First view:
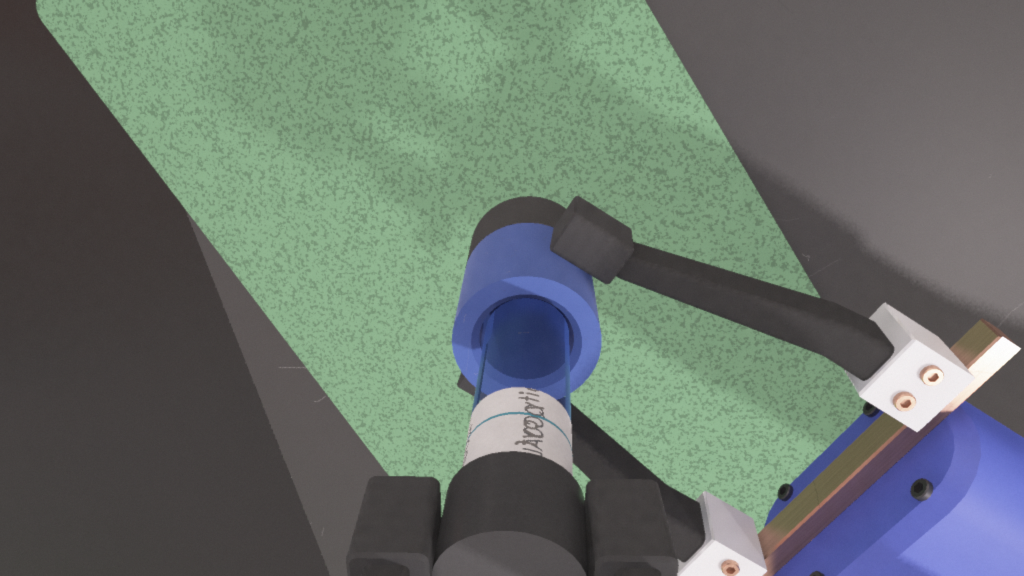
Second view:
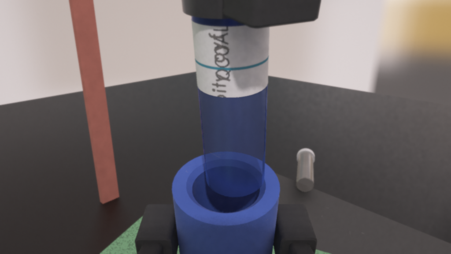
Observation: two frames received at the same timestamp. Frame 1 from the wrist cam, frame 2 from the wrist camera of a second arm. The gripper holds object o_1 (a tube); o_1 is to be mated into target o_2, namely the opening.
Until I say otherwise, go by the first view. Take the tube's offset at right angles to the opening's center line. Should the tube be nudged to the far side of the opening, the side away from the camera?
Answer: Yes
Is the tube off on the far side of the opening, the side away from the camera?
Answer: No
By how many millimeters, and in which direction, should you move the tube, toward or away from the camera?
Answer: 3 mm away from the camera
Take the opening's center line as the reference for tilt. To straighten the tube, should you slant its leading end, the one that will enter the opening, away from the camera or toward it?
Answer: away
